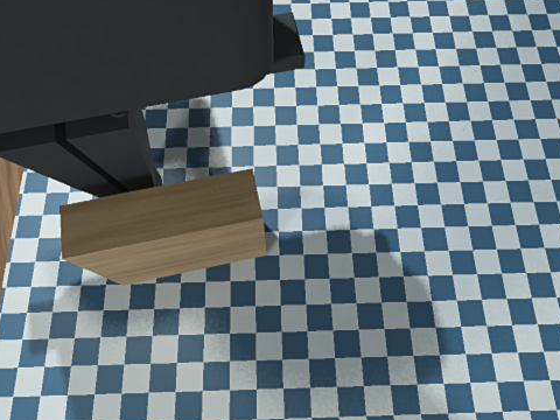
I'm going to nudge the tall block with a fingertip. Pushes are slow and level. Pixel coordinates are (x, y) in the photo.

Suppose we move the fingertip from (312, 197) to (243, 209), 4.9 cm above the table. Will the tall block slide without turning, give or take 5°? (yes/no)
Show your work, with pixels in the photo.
In the photo, it goes mostly left.
The center of mass is at (179, 234). Projected to the push's height, it's at (168, 221).
The push's line passes through the center of mass.
Pushing left, through the center of mass, slides it with almost no turn.
Answer: yes
